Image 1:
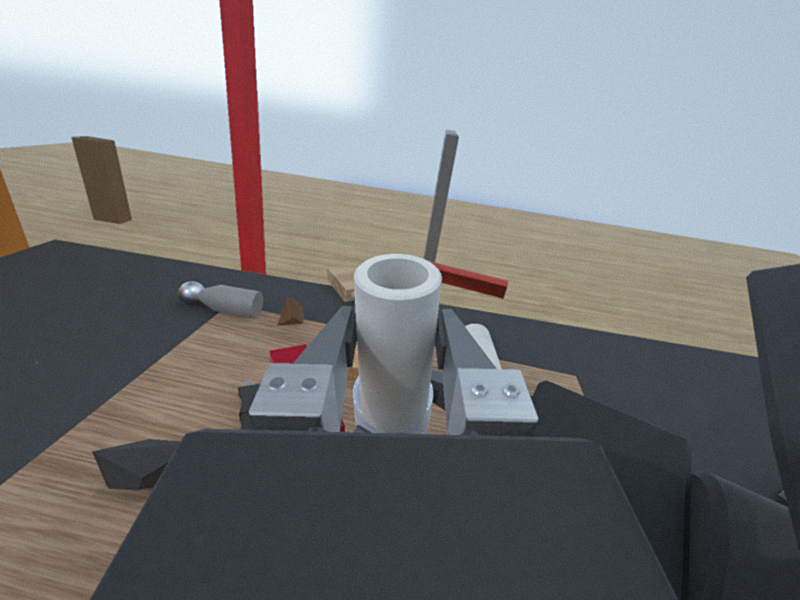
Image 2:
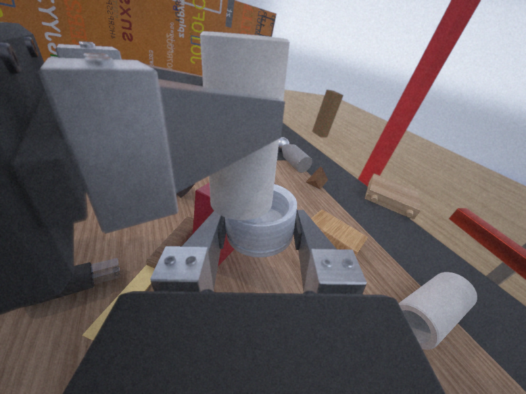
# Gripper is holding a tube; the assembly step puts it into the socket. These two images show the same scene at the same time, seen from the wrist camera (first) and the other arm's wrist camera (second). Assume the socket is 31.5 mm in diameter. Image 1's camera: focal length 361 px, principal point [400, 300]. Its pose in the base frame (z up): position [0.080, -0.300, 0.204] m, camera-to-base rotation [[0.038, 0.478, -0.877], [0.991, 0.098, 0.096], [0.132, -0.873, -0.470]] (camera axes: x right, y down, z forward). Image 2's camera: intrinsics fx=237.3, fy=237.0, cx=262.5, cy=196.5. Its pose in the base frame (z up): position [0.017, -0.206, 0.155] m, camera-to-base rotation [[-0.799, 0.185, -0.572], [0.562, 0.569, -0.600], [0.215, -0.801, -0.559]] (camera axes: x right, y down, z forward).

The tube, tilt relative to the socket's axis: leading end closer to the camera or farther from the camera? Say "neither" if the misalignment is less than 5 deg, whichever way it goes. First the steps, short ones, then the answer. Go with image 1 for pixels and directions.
Leading end at [394, 403]
50 mm back along its center line: [396, 316]
If it were straight, that would be at [397, 321]
The difference has a component of 5.2 px farther from the camera
At about 1.75 px/mm, that's 5.2 / 1.75 = 3.0 mm
Its rear end leans asin(3.0 / 50) = 3° that way, so its leading end points closer to the camera
Answer: neither
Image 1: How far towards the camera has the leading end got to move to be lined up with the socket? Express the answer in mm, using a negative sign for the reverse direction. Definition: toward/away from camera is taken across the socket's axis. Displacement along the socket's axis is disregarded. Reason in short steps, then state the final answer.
Image 1: leading end at [394, 403], socket at [393, 389]
Image 2: leading end at [241, 200], socket at [260, 201]
Let g be the gap along the axis, d the offset away from image 1's camera, and s the offset to the right in image 1
s ≈ 0.7 mm
In image 1 it looks -6.1 mm out along the axis: 0.62 g + 0.79 d = -6.1
In image 2 it looks -9.4 mm across the axis (right is positive): 0.84 d + 0.55 s = -9.4
Solving: g = 5.0 mm, d = -11.6 mm
Answer: -11.6
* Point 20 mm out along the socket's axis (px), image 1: [393, 362]
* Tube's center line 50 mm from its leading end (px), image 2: [244, 94]
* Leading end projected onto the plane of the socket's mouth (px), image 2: [242, 208]
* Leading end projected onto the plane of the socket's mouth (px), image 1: [394, 410]
